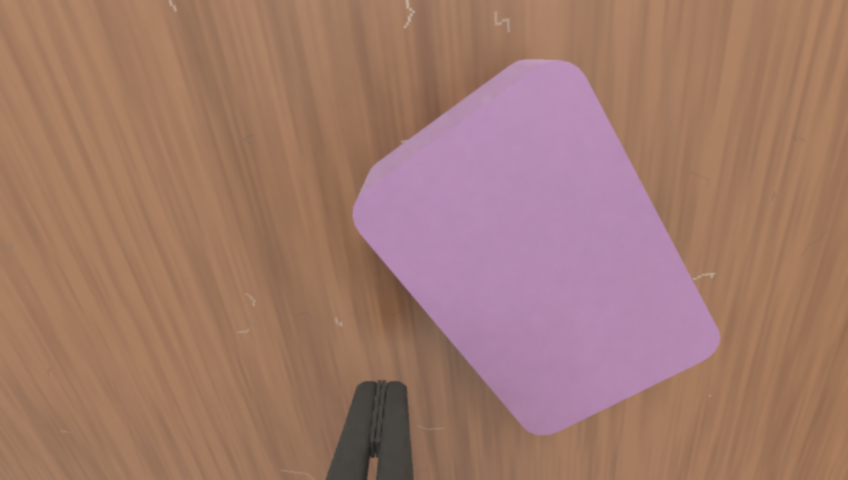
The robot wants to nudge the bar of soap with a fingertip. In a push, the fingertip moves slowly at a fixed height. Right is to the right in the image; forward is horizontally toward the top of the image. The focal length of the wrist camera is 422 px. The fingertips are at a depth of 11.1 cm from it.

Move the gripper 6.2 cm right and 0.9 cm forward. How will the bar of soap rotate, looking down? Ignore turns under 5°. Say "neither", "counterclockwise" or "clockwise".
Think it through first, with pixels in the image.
The push goes from [382, 387] to [625, 358].
In the image, it goes mostly right.
The center of mass is at [535, 260]. Projected to the push's height, it's at [538, 265].
The push's line passes below the center of mass.
Pushing right, below the center of mass, turns it counterclockwise.
Answer: counterclockwise
